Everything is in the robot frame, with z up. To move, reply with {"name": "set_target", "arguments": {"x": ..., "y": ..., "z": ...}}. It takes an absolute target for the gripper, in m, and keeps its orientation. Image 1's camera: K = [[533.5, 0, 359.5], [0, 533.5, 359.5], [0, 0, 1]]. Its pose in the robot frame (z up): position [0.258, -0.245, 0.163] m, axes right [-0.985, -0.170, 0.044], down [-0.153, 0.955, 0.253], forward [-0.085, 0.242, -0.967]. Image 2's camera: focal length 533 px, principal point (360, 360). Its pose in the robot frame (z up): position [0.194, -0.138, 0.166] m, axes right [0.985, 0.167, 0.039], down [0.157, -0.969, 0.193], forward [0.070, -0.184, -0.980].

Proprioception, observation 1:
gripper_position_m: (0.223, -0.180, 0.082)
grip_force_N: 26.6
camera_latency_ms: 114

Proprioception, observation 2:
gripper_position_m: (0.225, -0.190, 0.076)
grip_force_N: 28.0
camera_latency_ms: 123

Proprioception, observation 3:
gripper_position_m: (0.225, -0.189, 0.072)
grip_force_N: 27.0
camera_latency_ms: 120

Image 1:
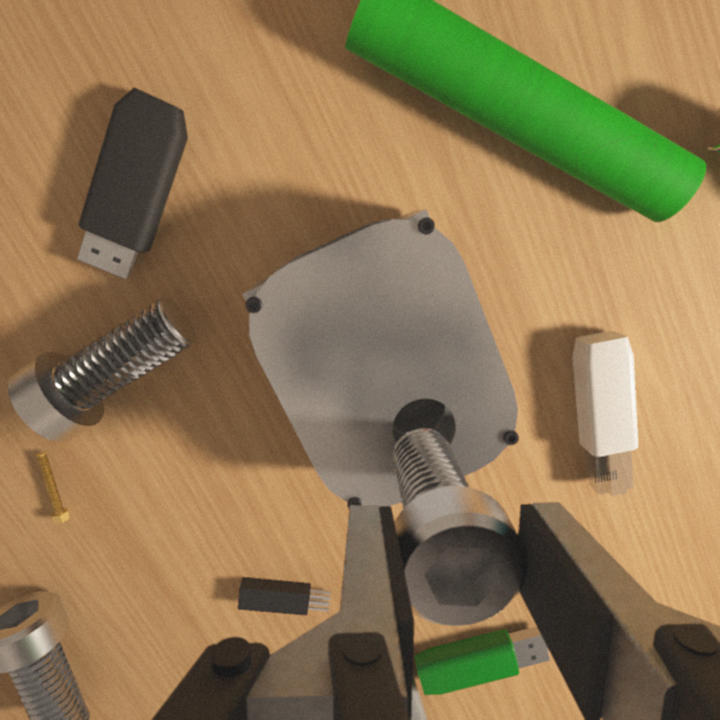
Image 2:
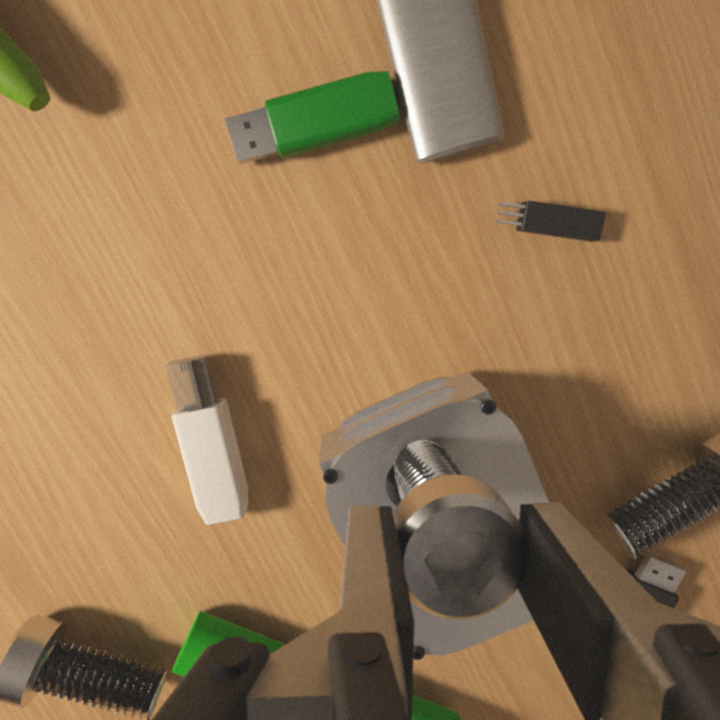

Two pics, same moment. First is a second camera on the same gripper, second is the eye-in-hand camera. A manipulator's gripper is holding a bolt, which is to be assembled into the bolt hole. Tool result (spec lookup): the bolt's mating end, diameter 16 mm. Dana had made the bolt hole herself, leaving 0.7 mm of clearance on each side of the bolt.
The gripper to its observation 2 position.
{"name": "set_target", "arguments": {"x": 0.225, "y": -0.190, "z": 0.076}}
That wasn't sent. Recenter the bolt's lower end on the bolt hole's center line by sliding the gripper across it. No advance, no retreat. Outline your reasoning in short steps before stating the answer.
Now at (0.225, -0.189, 0.072)
Move by (0.000, -0.006, 0.000)
x: 0.225 + 0.000 = 0.225
y: -0.189 - 0.006 = -0.195
z: 0.072 + 0.000 = 0.072
Answer: {"name": "set_target", "arguments": {"x": 0.225, "y": -0.195, "z": 0.072}}
